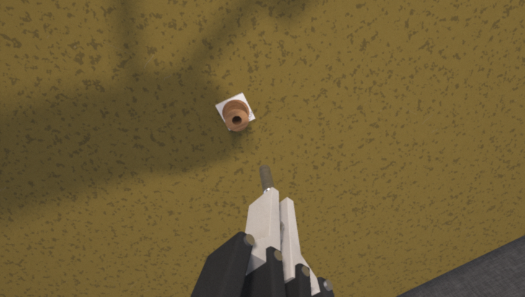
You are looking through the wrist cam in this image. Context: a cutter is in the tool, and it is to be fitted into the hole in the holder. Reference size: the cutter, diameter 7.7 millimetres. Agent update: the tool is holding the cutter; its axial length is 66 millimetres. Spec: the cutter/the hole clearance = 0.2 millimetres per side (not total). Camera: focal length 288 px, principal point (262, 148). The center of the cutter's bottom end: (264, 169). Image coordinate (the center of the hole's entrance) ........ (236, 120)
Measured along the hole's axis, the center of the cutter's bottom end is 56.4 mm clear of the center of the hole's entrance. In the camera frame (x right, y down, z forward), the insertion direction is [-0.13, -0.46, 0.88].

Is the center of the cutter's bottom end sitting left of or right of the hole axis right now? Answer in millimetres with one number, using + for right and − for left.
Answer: 13

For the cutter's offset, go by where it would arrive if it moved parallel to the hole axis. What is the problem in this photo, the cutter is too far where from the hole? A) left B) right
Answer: B

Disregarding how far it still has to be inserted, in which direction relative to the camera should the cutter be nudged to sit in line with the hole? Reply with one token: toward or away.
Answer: toward

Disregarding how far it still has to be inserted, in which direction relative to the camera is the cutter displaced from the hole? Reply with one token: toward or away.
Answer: away
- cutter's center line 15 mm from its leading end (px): (266, 181)
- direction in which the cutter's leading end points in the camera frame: [-0.10, -0.44, 0.89]
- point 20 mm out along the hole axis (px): (238, 130)
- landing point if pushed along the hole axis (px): (255, 134)
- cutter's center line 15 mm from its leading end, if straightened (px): (267, 181)
